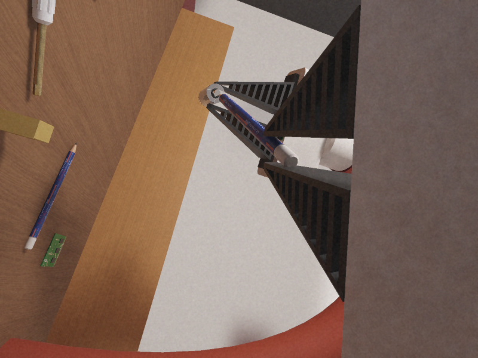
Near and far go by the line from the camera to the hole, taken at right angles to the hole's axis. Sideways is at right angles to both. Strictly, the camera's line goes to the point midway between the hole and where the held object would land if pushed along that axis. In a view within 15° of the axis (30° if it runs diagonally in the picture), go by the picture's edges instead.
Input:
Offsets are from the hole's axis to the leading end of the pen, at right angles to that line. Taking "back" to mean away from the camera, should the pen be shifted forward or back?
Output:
back
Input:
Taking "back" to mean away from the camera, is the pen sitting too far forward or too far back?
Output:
too far forward
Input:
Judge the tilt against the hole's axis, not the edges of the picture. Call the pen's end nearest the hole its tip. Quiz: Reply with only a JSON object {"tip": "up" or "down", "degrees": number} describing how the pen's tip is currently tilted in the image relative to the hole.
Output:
{"tip": "up", "degrees": 18}
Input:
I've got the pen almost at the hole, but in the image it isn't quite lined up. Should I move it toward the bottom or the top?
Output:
top
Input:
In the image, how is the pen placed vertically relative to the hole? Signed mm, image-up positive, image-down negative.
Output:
-2.5 mm
